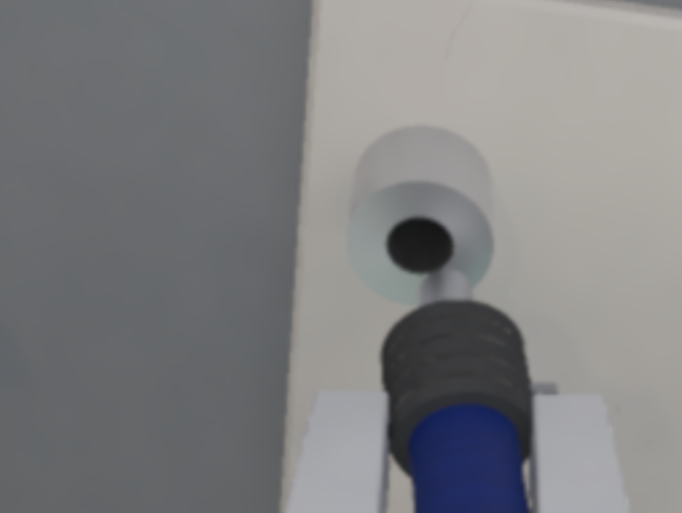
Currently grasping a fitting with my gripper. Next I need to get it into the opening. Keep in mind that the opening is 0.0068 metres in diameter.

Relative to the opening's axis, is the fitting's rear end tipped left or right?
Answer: Right
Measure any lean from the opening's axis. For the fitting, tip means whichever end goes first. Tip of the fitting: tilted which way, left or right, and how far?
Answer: 6° to the left
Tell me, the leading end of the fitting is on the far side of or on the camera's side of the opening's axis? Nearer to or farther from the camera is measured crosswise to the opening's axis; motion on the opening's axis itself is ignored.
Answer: Far side
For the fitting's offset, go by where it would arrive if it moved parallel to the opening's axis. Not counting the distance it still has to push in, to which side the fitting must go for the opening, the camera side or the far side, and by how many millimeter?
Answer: To the camera side, 3.4 mm.
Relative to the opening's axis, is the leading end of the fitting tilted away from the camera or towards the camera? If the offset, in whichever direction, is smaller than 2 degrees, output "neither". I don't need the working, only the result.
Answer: Towards
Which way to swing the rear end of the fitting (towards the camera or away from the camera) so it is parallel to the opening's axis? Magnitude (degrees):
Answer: 3 degrees towards
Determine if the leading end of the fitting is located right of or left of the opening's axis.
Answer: Right
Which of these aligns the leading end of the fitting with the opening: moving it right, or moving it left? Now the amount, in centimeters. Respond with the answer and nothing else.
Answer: 0.29 cm left
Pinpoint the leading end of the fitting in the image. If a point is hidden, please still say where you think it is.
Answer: (444, 290)
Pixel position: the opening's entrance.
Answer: (420, 246)
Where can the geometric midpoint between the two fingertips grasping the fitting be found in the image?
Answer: (459, 433)
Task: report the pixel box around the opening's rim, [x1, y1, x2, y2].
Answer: [388, 218, 451, 272]
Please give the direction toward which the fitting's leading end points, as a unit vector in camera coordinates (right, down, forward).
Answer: [-0.10, -0.73, 0.67]
